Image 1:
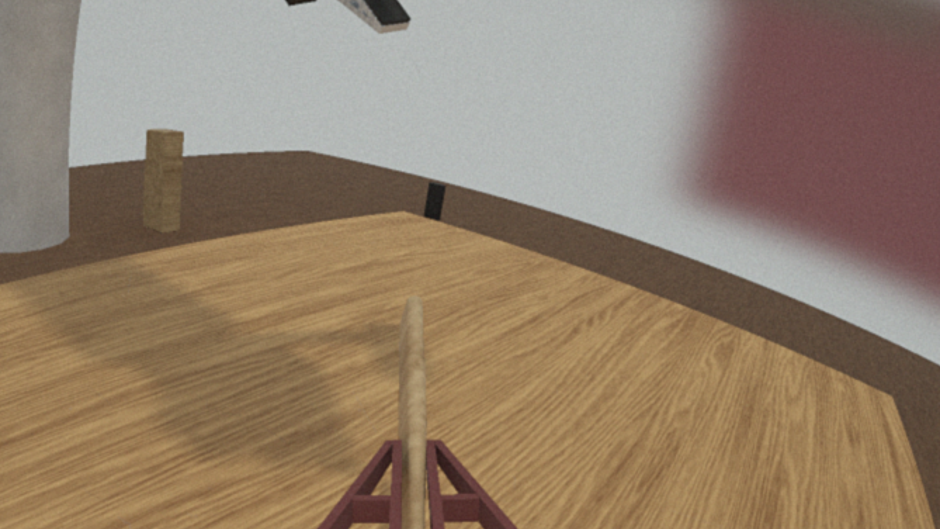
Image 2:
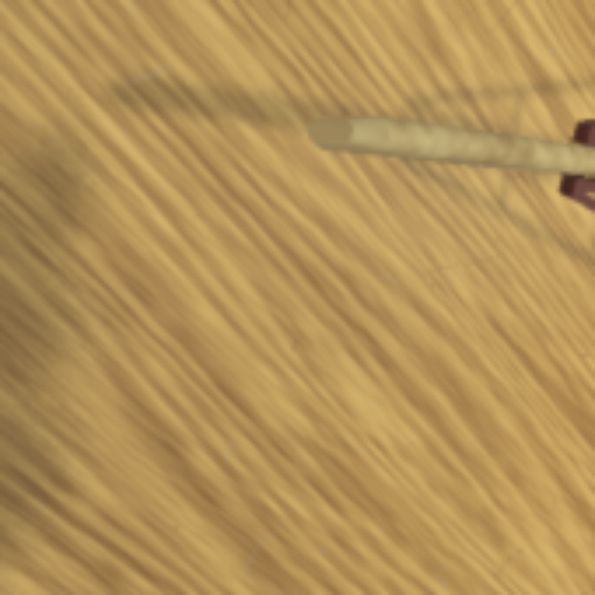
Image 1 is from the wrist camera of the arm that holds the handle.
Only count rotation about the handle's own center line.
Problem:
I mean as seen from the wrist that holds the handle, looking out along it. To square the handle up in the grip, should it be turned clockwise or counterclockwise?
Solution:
counterclockwise
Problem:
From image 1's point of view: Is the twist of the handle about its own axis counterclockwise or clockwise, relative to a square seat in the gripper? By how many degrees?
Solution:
clockwise, 15 degrees
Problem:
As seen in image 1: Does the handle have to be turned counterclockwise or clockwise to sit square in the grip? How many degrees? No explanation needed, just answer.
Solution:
counterclockwise, 15 degrees
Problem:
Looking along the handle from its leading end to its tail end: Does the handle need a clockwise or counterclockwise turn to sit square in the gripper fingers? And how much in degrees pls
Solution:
clockwise, 15 degrees
